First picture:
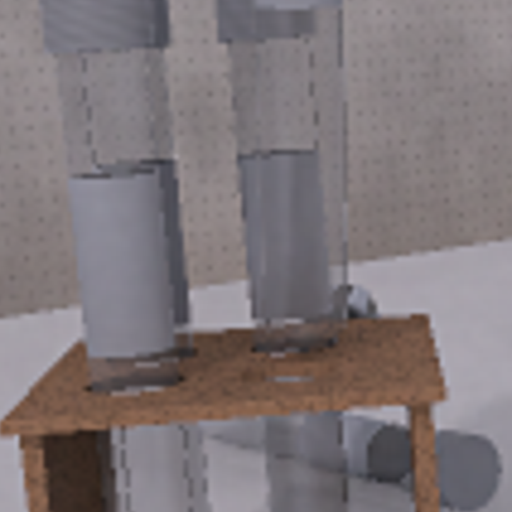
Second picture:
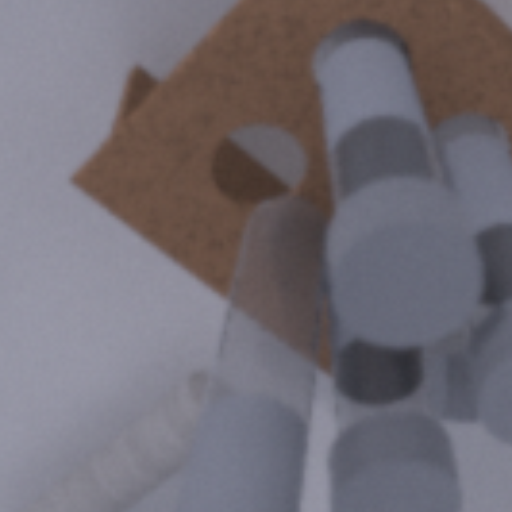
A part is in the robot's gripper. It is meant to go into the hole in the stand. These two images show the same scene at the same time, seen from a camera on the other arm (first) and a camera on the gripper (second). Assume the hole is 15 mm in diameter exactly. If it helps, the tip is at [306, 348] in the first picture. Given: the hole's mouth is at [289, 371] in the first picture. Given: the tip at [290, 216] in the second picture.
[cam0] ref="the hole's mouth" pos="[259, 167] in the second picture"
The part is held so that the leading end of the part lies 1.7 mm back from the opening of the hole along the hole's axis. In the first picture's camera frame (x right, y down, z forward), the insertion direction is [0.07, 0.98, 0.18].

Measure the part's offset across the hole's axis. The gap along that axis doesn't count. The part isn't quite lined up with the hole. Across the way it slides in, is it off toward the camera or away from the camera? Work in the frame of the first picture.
away
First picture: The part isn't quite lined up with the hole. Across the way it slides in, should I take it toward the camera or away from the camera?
toward
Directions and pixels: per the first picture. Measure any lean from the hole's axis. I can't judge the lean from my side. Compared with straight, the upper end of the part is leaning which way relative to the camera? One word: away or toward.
toward
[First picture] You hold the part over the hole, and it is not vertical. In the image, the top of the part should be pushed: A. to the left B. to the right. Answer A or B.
A
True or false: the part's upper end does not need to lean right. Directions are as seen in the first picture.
true
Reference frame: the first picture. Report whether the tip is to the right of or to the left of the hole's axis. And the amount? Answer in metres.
Right, 0.0030 m
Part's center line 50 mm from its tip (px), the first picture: [298, 19]
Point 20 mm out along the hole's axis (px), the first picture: [277, 238]
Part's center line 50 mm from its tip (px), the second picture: [254, 425]
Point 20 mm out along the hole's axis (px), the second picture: [258, 234]
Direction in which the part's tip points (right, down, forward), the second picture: [0.19, -0.32, 0.93]
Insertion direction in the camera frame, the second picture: [0.09, -0.33, 0.94]
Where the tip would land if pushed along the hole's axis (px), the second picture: [290, 211]
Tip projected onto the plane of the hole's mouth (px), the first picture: [307, 359]
